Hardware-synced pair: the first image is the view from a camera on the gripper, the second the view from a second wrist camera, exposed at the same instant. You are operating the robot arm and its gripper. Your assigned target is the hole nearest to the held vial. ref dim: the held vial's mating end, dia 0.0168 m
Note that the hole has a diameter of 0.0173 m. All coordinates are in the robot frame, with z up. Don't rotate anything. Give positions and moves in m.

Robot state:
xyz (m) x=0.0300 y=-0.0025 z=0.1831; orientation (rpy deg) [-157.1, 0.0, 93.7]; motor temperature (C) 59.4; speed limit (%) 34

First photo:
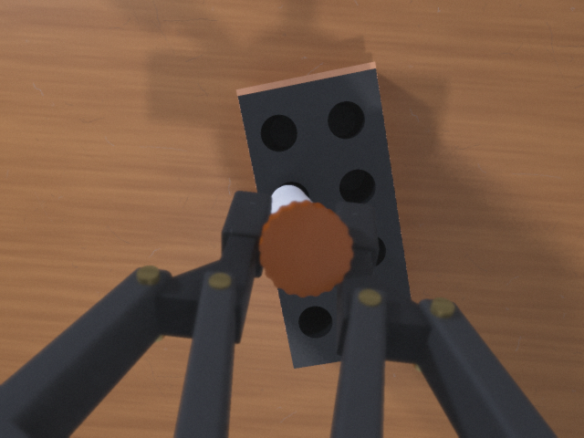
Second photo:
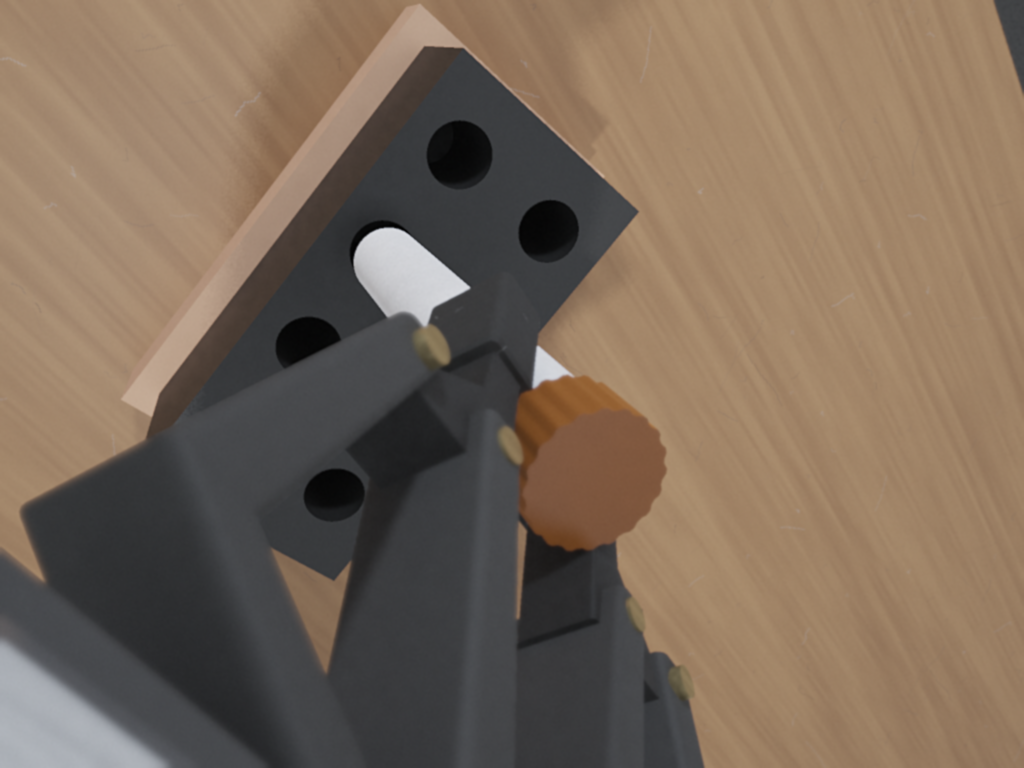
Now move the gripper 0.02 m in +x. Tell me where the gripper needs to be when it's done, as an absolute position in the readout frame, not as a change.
x=0.0500 y=-0.0025 z=0.1831
